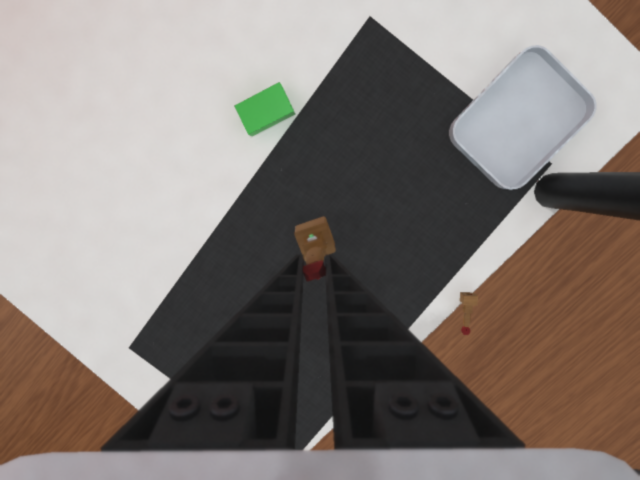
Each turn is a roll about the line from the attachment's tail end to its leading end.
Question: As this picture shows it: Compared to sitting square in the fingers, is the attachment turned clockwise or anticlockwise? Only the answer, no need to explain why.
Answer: Anticlockwise
